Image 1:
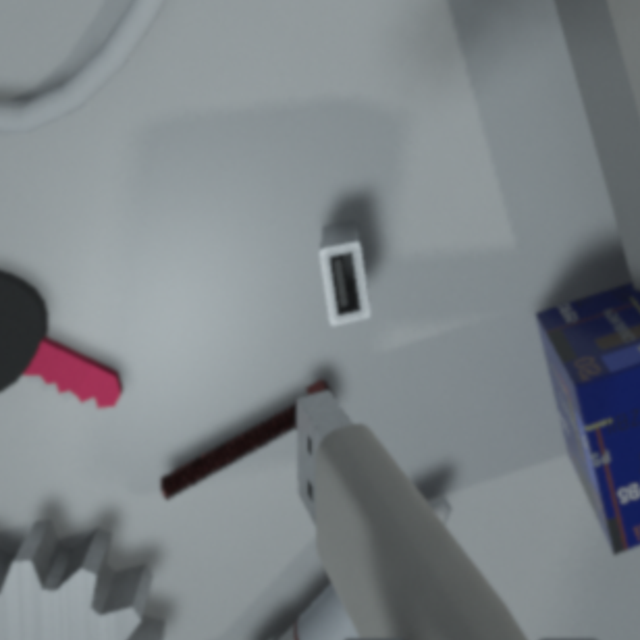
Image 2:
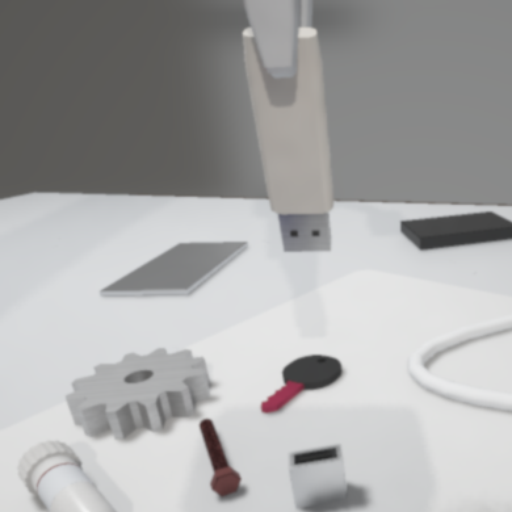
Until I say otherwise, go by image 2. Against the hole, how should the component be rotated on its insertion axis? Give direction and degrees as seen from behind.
Anticlockwise 8.4°
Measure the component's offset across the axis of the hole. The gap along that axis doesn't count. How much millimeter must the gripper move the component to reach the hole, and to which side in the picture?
6 mm to the left
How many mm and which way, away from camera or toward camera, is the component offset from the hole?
4 mm away from the camera.
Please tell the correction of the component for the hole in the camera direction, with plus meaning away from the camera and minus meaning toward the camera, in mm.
-4 mm
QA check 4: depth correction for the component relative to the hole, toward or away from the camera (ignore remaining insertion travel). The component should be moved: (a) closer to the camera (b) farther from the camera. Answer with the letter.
a
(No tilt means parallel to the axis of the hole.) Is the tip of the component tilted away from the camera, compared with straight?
Yes
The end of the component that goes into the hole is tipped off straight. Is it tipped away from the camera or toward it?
away
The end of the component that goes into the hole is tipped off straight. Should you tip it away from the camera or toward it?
toward
